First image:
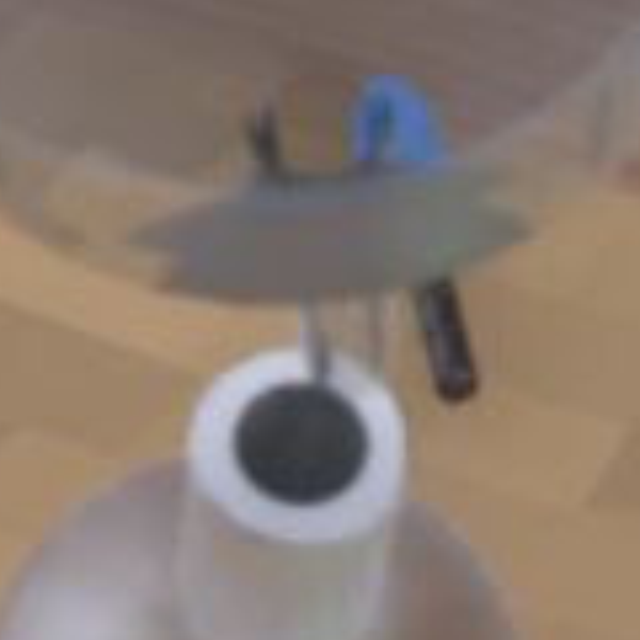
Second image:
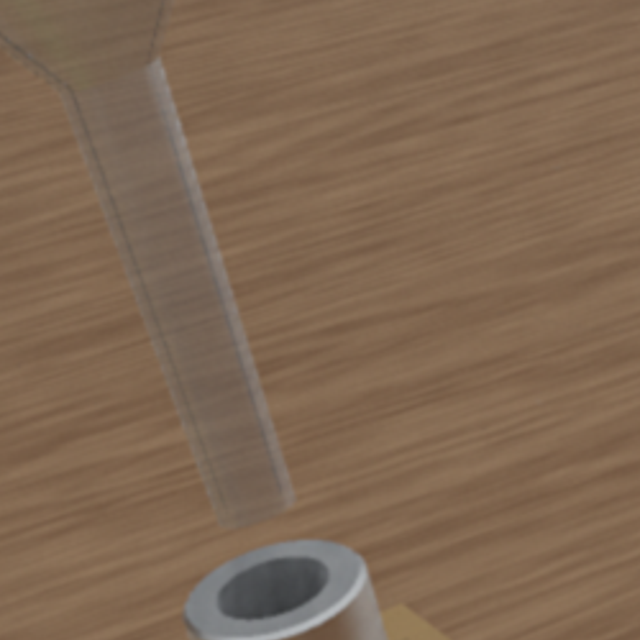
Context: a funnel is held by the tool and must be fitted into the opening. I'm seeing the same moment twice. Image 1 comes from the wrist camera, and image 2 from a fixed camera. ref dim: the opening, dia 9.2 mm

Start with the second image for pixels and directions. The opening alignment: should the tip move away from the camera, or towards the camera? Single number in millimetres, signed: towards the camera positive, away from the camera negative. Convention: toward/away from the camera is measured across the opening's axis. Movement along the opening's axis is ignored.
-3.5
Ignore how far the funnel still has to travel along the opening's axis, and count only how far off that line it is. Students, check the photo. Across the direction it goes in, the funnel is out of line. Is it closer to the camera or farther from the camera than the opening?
Closer
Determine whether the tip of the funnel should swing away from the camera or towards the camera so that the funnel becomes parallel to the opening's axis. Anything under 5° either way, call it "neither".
Away
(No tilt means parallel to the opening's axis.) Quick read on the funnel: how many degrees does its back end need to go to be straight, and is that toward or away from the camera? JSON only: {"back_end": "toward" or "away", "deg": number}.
{"back_end": "toward", "deg": 10.0}
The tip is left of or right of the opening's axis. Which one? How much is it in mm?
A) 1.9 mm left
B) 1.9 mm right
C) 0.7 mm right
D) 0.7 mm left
C
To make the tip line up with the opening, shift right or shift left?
Left
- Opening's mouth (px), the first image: (301, 442)
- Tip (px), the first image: (351, 352)
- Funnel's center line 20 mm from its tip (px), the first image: (334, 232)
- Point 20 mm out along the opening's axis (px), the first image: (324, 302)
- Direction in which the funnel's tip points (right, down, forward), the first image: [0.00, 0.39, 0.92]
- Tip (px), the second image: (257, 511)
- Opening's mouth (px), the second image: (272, 587)
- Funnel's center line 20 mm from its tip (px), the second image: (173, 264)
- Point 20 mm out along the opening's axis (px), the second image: (202, 364)
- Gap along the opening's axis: 8.6 mm
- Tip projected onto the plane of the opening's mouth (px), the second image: (286, 605)
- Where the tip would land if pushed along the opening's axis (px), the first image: (340, 410)
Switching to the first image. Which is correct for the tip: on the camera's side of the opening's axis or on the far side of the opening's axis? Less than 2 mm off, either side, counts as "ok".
Far side
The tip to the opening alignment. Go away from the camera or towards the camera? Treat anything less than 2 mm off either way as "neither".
Towards
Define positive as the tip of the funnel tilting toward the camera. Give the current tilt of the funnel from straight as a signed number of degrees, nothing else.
-7.7
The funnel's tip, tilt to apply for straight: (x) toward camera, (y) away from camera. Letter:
x
